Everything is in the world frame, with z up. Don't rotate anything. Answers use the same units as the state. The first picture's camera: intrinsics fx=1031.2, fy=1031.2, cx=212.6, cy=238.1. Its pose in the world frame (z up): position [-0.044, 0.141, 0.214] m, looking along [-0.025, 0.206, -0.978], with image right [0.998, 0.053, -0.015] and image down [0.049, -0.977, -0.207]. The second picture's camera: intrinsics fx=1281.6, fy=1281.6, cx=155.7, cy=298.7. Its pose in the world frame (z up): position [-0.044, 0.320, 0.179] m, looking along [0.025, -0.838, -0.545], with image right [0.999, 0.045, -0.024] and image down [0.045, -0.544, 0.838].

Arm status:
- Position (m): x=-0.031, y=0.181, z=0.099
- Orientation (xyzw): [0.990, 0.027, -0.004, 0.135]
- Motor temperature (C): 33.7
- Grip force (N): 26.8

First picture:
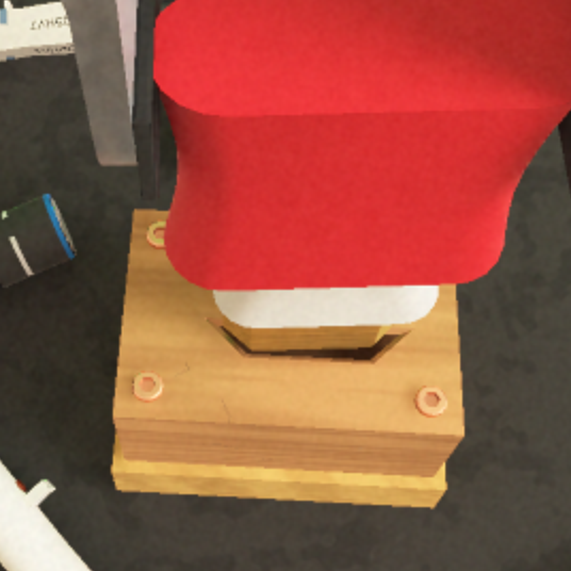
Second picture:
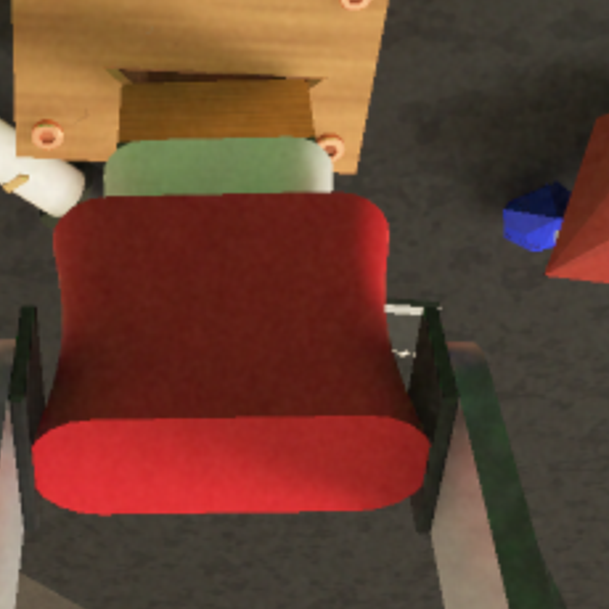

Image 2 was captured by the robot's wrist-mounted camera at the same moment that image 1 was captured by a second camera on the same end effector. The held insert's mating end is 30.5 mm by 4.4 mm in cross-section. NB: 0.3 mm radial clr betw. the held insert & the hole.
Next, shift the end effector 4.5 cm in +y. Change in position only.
x=0.000, y=0.045, z=0.000
